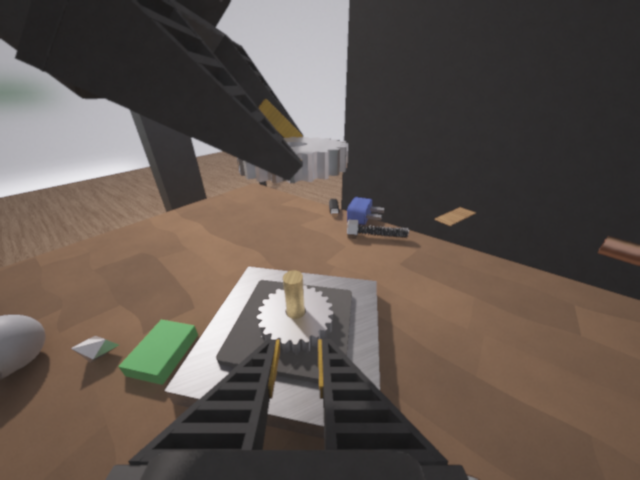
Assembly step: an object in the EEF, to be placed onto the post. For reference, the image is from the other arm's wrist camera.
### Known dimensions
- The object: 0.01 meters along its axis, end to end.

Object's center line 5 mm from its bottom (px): (292,156)
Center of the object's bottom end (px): (293,167)
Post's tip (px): (292,277)

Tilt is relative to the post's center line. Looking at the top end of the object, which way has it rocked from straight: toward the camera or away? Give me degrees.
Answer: Away from the camera, 2°

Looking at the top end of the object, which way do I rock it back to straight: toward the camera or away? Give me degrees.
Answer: Toward the camera, 2°

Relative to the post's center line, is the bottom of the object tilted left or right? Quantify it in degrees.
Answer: 0°
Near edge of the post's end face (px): (293,283)
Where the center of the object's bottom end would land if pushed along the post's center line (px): (300,276)
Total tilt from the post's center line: 2°
